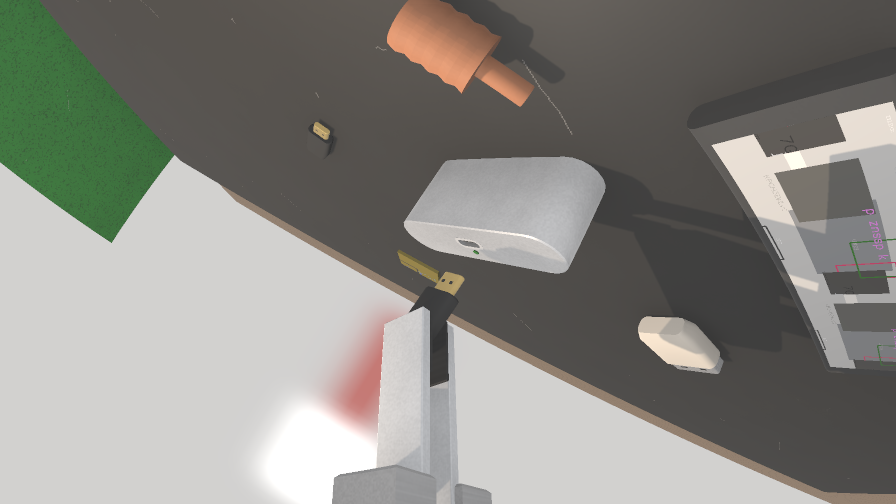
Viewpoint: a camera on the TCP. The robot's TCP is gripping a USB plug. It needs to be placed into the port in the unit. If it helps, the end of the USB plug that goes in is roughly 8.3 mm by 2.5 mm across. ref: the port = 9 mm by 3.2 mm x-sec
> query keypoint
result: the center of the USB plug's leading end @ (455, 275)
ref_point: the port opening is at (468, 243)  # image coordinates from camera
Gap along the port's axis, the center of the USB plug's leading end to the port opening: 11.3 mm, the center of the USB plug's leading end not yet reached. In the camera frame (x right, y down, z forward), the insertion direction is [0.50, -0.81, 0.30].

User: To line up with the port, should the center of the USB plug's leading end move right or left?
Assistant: Left
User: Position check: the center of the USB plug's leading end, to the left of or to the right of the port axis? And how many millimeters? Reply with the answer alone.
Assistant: Right, 1.4 mm
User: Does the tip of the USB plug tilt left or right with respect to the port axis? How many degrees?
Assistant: Right, 3°
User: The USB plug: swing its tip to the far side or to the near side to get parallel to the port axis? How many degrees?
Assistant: Near side, 1°
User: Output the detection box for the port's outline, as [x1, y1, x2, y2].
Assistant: [458, 239, 479, 247]
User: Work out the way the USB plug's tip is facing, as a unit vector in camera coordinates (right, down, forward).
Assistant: [0.54, -0.78, 0.32]
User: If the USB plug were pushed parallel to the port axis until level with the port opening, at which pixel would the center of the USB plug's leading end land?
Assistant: (473, 245)
